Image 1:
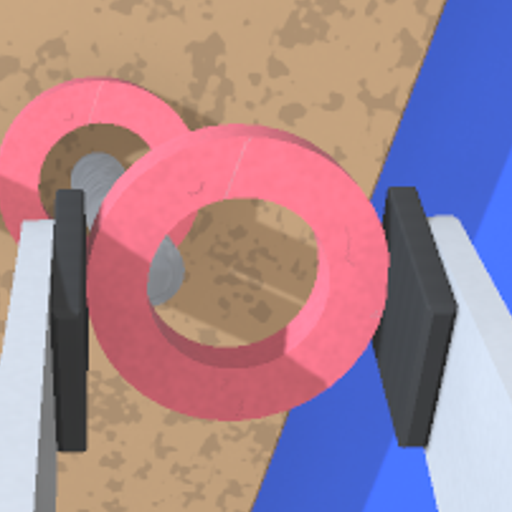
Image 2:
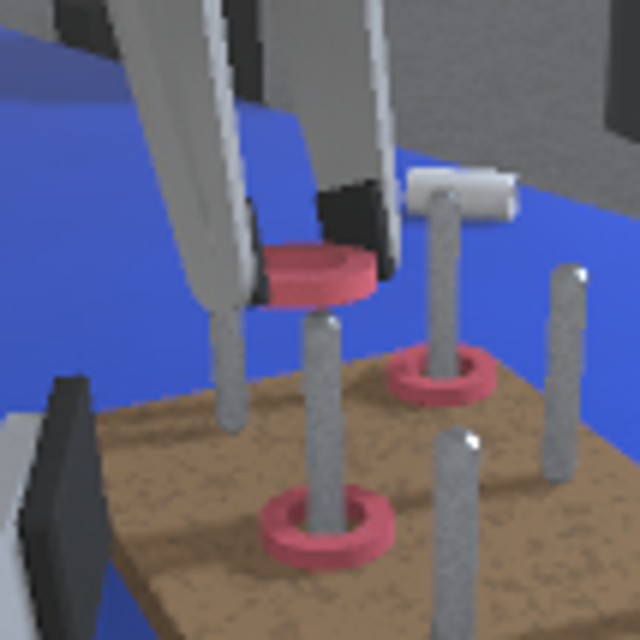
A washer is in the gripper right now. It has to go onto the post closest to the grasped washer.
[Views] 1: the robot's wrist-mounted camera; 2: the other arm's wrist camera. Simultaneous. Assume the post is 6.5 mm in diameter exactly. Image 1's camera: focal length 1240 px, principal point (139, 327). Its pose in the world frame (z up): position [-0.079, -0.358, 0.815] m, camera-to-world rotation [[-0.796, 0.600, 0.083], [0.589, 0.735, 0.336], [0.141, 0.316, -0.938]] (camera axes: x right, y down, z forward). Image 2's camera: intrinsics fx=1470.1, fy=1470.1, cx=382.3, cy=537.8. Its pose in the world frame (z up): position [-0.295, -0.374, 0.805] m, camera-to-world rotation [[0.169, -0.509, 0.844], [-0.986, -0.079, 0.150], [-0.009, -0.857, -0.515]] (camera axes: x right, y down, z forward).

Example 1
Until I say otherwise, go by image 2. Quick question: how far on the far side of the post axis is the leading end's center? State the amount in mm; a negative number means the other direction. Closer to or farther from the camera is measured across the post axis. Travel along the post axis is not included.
-5.6
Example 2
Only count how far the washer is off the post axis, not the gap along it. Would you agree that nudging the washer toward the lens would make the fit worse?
Yes
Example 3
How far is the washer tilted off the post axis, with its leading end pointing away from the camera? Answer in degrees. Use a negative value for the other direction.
-6
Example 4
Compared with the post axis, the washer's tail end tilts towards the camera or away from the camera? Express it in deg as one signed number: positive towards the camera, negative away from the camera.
-6
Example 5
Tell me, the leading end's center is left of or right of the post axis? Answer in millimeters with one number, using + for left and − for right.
2.7
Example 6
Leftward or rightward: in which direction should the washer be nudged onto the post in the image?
Rightward
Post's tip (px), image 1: (150, 275)
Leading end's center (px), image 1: (231, 266)
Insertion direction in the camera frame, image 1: [-0.14, -0.32, 0.94]
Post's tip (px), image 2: (320, 313)
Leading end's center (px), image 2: (302, 288)
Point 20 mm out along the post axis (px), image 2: (316, 195)
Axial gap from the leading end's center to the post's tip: 6.7 mm
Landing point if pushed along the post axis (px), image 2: (304, 327)
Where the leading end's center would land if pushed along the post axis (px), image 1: (214, 245)
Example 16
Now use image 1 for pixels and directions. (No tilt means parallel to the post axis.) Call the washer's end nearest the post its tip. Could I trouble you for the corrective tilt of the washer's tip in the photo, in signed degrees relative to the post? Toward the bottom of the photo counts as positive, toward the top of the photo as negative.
+4°
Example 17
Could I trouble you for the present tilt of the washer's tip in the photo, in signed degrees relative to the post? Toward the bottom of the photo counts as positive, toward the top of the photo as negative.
-4°
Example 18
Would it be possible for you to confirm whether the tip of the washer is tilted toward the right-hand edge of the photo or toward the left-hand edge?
It is tilted toward the right-hand edge.
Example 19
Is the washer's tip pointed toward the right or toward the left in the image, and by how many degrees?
Toward the right, 4°
